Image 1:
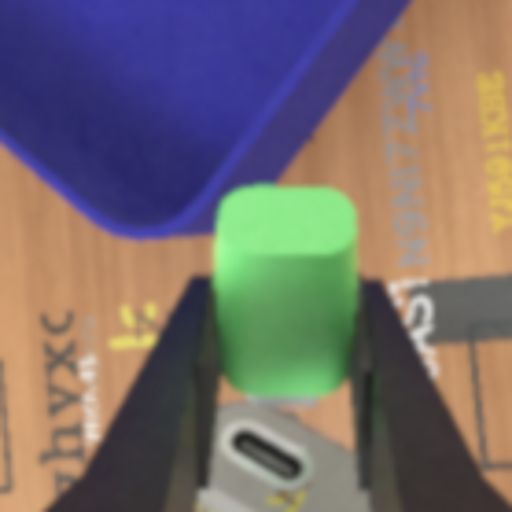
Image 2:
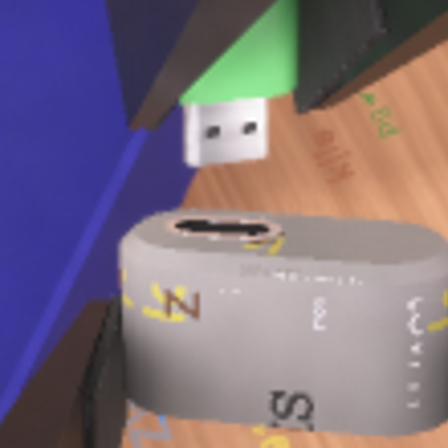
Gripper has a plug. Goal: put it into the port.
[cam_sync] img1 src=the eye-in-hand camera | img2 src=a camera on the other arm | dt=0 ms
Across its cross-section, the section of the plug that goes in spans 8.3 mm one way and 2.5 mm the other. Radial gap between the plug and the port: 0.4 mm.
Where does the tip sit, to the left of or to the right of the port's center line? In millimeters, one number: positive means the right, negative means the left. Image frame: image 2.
1
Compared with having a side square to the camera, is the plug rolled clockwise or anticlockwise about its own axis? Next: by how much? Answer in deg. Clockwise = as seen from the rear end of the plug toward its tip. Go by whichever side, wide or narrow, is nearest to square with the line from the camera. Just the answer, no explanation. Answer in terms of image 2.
Anticlockwise, 18°
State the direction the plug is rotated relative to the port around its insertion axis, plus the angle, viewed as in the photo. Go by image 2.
counterclockwise, 32°
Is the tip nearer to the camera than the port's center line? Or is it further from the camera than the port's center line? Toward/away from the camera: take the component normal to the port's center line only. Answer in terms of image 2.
Further
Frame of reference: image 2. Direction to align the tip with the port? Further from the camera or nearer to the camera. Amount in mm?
Nearer, 4 mm
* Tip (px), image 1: (284, 397)
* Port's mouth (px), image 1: (266, 454)
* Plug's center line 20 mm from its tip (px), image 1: (286, 294)
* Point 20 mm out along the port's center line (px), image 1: (267, 354)
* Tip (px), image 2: (227, 159)
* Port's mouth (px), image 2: (222, 227)
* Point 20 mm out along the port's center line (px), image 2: (219, 18)
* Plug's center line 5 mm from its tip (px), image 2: (227, 109)
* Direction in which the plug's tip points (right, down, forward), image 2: [0.00, 0.95, 0.30]
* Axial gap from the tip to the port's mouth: 5 mm
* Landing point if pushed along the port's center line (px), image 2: (228, 211)
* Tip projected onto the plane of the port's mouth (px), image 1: (284, 422)
